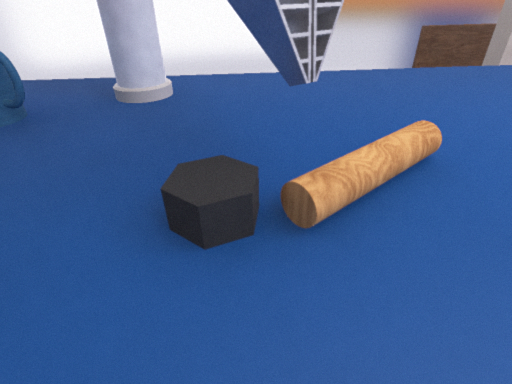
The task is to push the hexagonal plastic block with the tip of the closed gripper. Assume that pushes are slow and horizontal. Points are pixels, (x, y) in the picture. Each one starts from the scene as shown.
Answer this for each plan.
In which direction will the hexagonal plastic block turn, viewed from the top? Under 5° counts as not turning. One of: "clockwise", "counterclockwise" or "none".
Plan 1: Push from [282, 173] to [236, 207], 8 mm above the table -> clockwise
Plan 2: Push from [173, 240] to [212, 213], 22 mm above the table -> counterclockwise
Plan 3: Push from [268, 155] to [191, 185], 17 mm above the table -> counterclockwise
